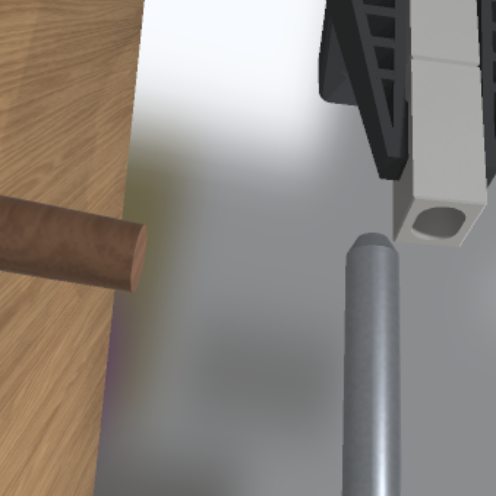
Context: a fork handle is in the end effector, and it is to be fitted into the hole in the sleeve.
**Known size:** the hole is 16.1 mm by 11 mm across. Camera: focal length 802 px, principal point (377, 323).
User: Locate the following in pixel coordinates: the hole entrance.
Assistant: (438, 224)

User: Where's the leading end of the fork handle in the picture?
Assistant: (372, 243)

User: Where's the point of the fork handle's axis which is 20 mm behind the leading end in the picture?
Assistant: (372, 345)

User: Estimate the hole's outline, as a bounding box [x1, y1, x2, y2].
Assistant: [411, 206, 465, 240]

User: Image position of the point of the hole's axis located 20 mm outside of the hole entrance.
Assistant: (440, 306)

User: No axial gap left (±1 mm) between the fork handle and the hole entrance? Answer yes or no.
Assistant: no

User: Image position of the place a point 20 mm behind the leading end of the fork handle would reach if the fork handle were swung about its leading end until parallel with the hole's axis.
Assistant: (372, 345)

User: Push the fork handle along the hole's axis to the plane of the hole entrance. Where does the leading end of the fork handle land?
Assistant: (373, 156)

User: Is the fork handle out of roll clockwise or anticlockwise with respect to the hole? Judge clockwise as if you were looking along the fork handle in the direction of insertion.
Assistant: anticlockwise

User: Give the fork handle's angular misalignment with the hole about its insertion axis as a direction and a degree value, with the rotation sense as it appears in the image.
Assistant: anticlockwise 10 deg

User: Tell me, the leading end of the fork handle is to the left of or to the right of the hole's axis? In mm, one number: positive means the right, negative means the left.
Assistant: -13.4

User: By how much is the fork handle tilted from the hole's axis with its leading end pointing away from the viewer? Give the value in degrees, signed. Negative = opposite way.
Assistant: 0

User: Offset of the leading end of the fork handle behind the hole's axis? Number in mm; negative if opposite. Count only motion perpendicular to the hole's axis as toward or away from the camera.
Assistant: -28.4

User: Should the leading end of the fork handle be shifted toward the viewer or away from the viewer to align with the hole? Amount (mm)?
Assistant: 28.4 mm away

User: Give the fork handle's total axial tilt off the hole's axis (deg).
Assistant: 0
